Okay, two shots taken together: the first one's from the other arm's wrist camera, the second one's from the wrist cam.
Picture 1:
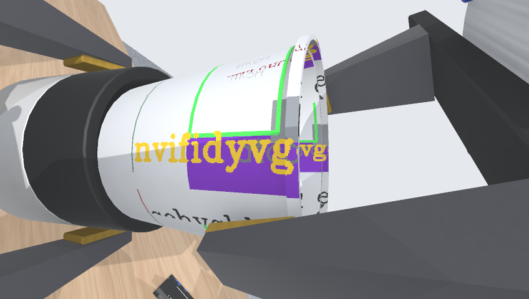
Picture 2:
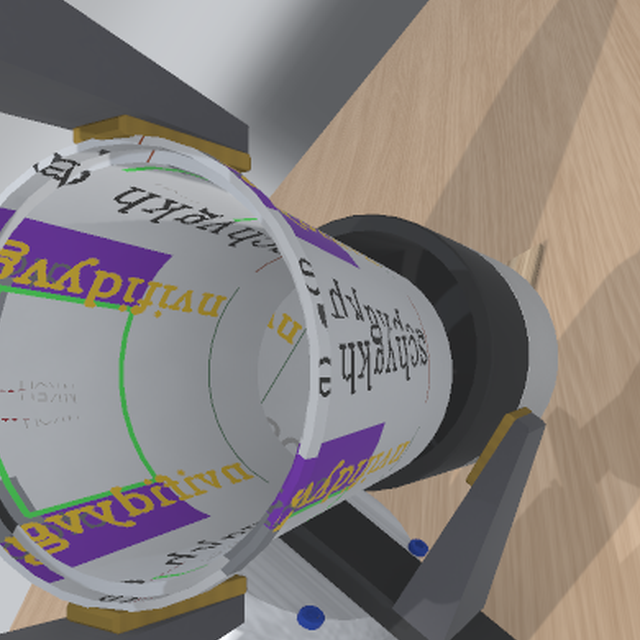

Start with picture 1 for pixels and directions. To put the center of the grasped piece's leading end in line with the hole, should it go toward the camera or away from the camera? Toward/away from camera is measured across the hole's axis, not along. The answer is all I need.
away
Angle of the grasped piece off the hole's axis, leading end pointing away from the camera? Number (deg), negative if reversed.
0.8
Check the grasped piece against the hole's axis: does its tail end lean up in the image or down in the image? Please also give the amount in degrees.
up, 0.4°
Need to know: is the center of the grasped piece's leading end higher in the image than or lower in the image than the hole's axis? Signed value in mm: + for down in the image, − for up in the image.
1
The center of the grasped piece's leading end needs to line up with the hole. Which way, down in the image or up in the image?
up
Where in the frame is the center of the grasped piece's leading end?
(156, 153)
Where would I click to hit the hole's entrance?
(159, 149)
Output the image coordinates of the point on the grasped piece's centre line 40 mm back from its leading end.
(289, 152)
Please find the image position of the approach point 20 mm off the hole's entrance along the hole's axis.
(217, 149)
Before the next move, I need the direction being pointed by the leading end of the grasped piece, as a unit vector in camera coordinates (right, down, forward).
[-0.95, 0.01, 0.31]
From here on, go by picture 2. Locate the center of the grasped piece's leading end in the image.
(350, 372)
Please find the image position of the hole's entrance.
(362, 352)
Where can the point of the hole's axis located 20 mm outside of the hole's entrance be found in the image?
(291, 347)
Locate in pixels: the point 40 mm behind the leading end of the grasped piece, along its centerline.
(165, 372)
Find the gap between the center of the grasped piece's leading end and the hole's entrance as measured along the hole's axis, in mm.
2 mm
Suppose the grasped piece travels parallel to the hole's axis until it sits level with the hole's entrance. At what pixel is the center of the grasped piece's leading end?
(356, 372)
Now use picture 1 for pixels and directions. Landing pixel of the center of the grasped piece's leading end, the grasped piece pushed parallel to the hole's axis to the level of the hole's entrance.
(150, 153)
